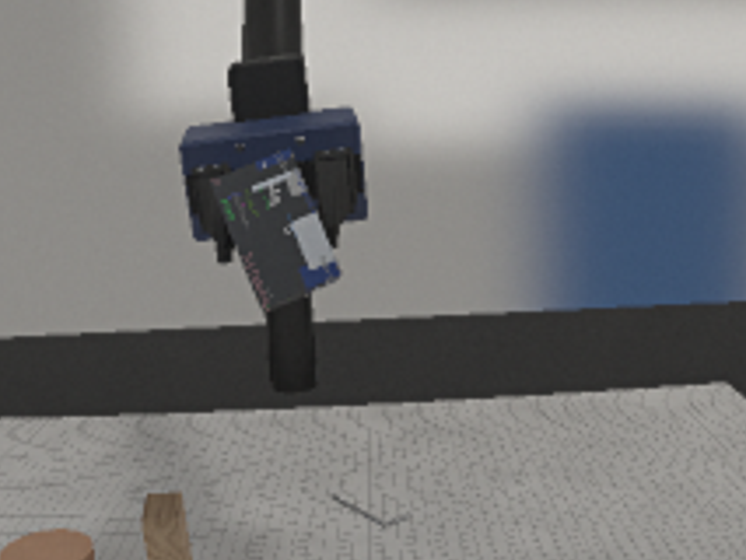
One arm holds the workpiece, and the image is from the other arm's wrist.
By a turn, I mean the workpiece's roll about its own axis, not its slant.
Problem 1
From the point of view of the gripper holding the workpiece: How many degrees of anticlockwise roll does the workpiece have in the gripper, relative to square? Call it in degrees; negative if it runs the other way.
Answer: -15
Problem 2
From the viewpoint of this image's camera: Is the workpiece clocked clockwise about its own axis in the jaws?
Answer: No
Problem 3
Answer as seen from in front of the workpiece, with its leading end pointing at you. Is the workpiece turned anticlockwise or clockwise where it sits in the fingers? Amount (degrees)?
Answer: Anticlockwise, 15°
